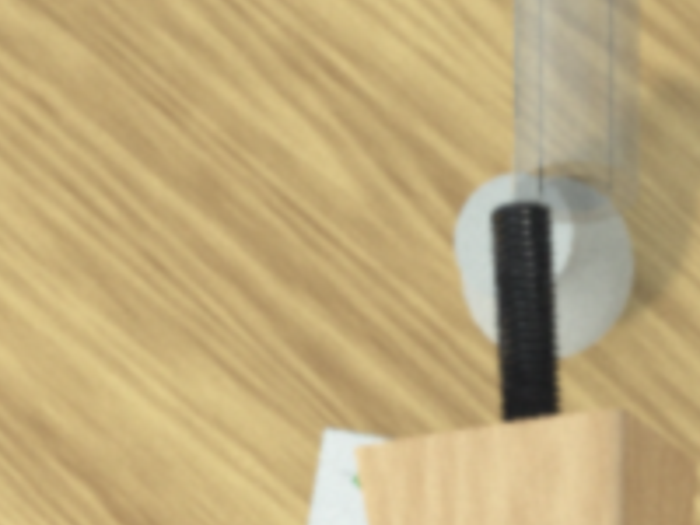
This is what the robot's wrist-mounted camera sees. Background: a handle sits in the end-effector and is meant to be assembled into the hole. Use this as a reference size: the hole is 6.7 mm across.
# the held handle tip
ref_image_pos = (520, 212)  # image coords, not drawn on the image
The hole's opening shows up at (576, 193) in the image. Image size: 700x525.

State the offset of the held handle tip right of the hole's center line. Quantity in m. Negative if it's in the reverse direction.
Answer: -0.0051
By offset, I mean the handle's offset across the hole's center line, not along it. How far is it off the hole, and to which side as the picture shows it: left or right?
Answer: 5.1 mm to the left
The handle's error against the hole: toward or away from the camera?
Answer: Away
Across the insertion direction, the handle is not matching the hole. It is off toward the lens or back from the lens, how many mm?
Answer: Back from the lens, 2.5 mm.
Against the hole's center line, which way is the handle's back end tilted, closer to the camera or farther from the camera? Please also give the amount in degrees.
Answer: farther, 6°
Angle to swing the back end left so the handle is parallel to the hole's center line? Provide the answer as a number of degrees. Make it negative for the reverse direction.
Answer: 3
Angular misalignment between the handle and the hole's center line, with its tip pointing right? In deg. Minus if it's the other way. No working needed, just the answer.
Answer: -3
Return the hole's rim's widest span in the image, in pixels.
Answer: 73 px
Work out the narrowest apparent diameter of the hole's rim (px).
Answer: 36 px
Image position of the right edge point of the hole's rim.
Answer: (613, 193)
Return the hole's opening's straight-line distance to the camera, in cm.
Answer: 14.8 cm
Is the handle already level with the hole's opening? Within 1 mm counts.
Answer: yes
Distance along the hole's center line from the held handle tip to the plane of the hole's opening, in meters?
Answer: 0.0005 m
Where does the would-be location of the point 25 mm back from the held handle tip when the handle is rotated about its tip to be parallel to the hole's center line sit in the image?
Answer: (519, 475)
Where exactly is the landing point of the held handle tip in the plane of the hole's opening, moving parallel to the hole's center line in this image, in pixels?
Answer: (520, 207)
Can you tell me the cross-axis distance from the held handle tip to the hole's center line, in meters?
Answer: 0.0057 m
